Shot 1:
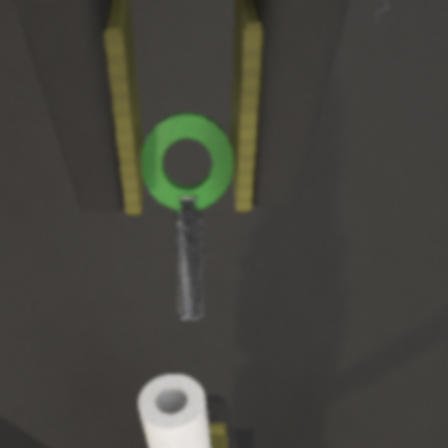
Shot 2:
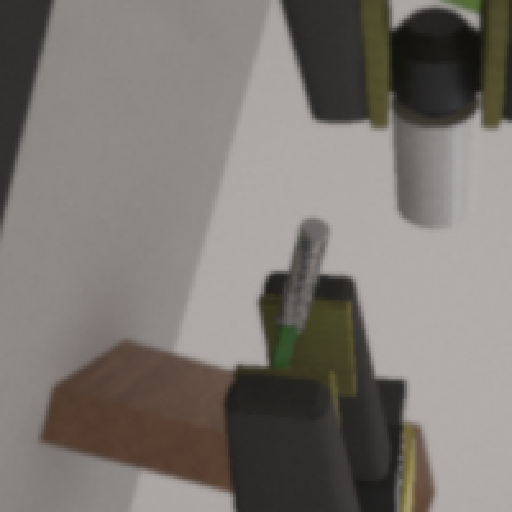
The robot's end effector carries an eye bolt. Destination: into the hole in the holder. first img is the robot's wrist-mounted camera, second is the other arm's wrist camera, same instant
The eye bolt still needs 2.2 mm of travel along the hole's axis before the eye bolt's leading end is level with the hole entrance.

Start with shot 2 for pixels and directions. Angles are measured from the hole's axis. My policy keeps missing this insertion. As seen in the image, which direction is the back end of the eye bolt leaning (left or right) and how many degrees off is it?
Left, 18 degrees
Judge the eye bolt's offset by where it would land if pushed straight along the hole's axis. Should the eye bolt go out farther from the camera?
Yes
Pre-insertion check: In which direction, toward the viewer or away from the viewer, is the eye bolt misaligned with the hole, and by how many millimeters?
Toward the viewer, 0.6 mm
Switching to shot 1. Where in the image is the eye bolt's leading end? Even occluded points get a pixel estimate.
(190, 314)
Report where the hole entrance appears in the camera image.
(171, 400)
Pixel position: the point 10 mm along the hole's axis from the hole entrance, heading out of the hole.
(163, 357)
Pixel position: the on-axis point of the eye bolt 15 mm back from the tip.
(188, 222)
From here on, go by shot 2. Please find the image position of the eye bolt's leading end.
(315, 227)
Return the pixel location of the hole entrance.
(435, 202)
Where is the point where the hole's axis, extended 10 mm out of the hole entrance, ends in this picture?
(435, 259)
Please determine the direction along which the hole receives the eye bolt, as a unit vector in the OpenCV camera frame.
[0.00, -0.64, -0.77]
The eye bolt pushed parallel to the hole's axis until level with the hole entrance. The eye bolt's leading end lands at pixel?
(313, 214)
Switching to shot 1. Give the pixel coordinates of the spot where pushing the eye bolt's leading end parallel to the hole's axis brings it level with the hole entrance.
(192, 324)
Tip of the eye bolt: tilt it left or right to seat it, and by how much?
Right by 5°
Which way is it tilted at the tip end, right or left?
left
